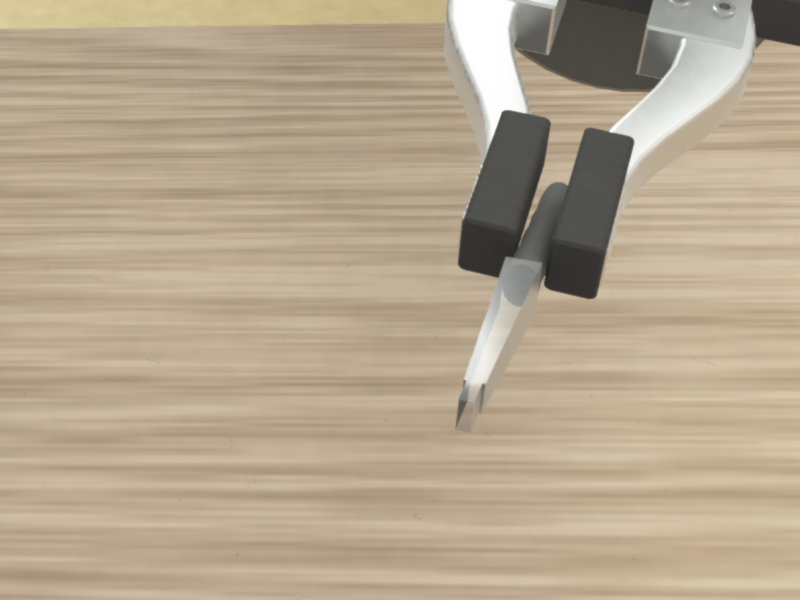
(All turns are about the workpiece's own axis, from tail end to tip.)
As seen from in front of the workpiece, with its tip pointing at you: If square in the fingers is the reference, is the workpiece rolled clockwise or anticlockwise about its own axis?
anticlockwise
